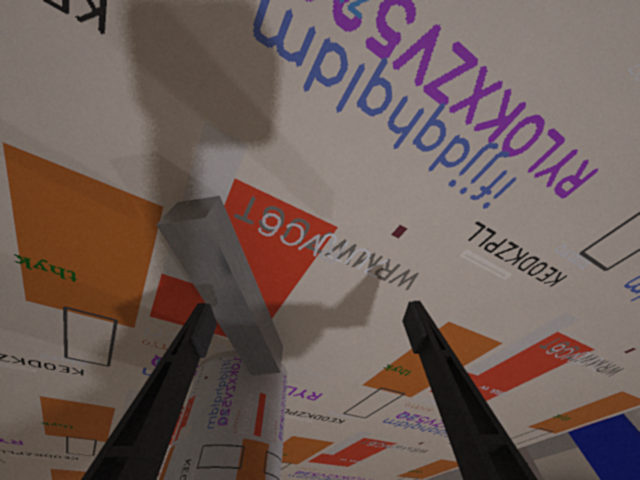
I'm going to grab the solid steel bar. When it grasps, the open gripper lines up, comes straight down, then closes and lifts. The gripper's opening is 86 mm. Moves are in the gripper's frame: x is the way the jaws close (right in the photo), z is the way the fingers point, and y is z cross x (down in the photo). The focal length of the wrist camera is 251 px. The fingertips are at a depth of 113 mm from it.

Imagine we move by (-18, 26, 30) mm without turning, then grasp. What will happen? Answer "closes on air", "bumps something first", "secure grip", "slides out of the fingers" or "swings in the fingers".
secure grip

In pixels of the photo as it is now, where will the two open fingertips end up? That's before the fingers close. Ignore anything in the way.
(210, 299) and (352, 298)
